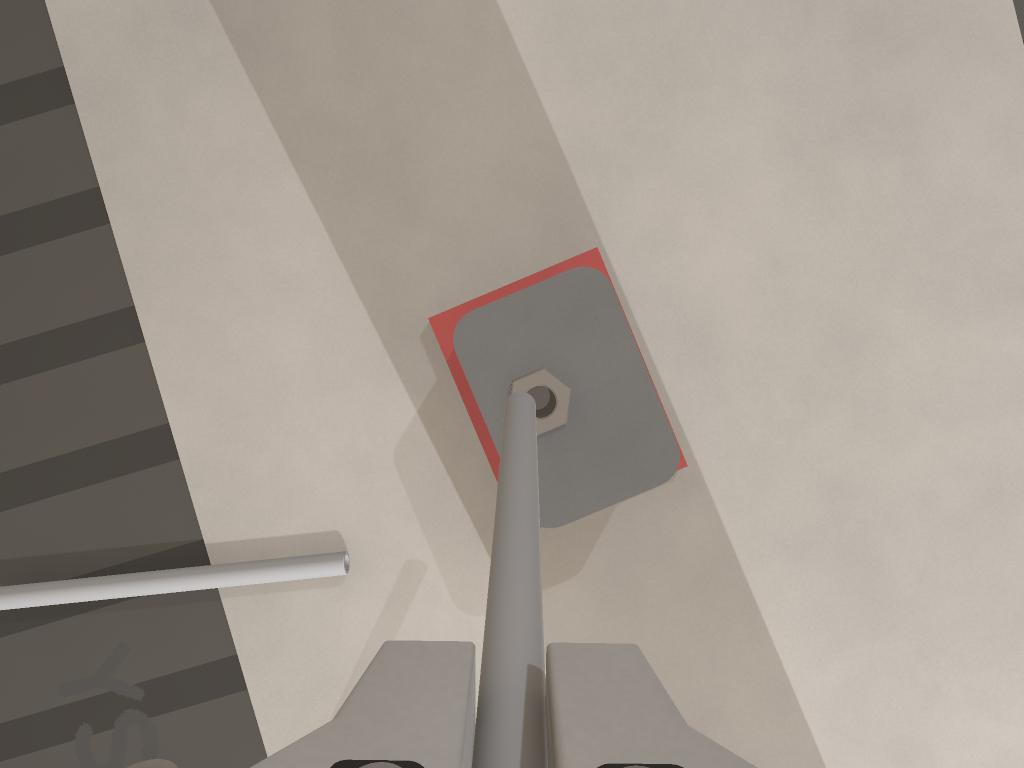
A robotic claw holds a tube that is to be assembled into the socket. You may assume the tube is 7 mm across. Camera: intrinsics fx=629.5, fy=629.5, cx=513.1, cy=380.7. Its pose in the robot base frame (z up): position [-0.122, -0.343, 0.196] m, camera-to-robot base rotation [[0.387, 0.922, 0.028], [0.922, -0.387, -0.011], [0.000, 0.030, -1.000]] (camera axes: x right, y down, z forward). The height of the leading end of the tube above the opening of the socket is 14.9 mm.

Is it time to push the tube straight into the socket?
Not yet. Swing the tube's back end 17.5° toward the top of the picture, pivoting on its tip. Move the tube 5.1 mm to the right. Then push it straight in.

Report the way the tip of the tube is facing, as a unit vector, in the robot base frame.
[-0.27, 0.14, -0.95]

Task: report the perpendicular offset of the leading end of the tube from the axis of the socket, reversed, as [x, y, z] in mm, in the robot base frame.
[2.0, 4.7, 0.0]

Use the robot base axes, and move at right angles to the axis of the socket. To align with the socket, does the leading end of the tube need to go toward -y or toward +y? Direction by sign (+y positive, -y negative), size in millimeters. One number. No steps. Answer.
+4.7

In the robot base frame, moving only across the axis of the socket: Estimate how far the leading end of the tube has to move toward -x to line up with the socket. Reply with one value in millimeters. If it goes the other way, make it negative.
-2.0

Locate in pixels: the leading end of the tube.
(520, 405)

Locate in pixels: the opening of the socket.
(540, 402)

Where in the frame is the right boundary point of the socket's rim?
(556, 402)

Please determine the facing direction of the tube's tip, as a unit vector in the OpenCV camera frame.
[0.02, -0.33, 0.94]

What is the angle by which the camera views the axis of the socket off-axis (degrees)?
4.4°

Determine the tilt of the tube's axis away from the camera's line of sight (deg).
21.5°

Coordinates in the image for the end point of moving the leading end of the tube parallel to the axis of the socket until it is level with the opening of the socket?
(519, 401)

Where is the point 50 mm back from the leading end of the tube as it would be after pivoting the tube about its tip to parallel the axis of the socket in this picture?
(524, 429)

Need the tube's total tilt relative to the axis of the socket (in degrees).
17.5°

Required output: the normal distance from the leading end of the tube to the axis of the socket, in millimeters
5.1 mm
